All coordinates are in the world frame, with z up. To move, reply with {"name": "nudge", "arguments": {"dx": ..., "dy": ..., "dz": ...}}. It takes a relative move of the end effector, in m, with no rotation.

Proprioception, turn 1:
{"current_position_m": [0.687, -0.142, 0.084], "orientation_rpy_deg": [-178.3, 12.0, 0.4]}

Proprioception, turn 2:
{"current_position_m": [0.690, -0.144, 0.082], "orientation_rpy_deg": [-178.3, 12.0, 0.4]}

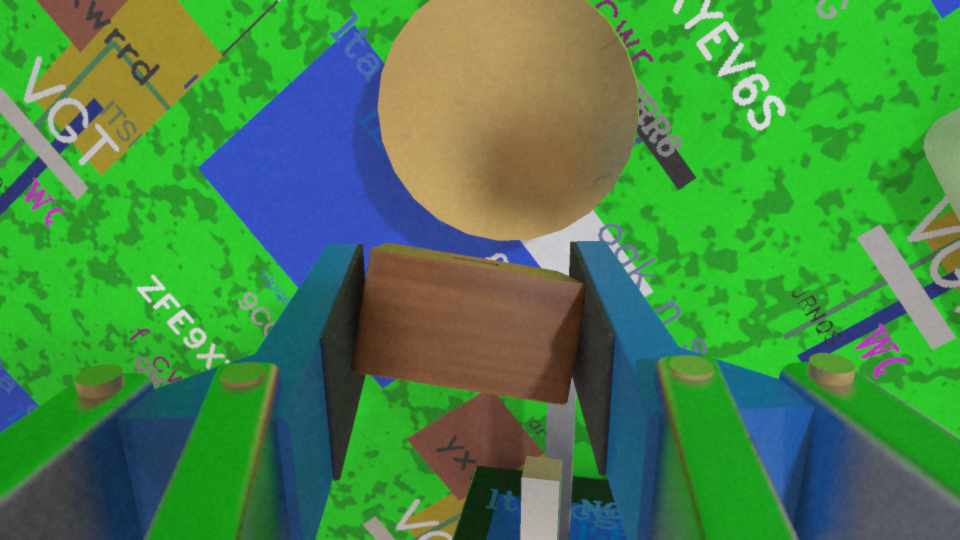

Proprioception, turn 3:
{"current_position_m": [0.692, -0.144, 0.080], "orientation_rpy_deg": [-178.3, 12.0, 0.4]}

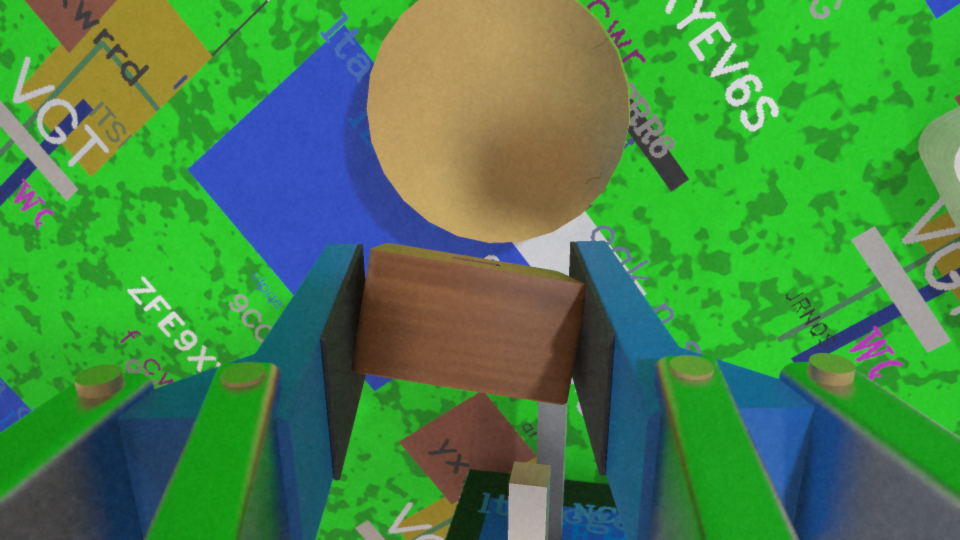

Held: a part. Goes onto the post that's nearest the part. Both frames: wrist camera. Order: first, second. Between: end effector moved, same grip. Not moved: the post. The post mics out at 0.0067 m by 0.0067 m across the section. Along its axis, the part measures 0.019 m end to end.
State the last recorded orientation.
[-178.3, 12.0, 0.4]
